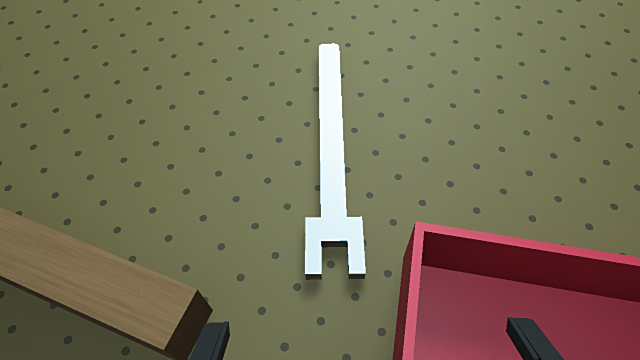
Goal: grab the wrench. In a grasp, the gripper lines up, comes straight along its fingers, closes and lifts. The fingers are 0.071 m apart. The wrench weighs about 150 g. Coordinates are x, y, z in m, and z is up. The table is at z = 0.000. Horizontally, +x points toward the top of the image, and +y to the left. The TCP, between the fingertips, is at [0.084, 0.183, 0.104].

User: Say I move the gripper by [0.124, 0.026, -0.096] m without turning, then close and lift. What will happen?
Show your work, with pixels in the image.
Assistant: Open fingertips: [237, 152] and [360, 149]
Their height above the table: 0.008 m
Way in: clear.
The fingers overlap it by 0.003 m from their tips.
Width at the pads: 0.012 m
Once gripped, the pads press on it head-on.
Weight: about 150 g
Center of mass: [331, 155]
The pads can hold that.
Answer: It's held firmly, and lifts cleanly.
